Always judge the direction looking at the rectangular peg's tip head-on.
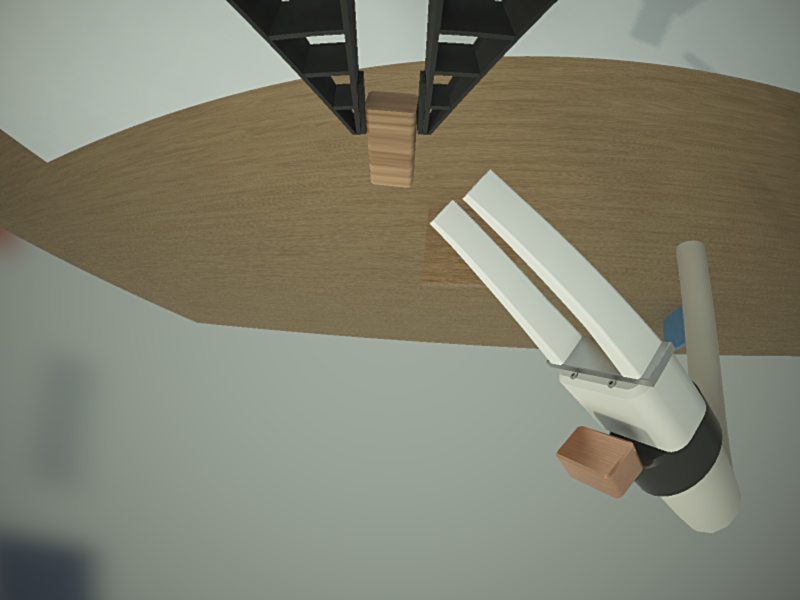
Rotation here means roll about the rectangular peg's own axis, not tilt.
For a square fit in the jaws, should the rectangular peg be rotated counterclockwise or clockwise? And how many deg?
8° clockwise
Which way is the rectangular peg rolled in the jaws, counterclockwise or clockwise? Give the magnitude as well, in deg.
8° counterclockwise
